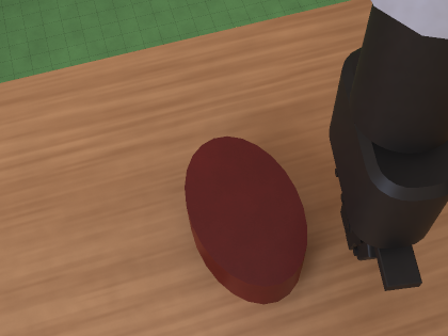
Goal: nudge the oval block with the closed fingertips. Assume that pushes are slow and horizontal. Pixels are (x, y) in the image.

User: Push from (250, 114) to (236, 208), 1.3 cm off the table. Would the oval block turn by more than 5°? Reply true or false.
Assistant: true
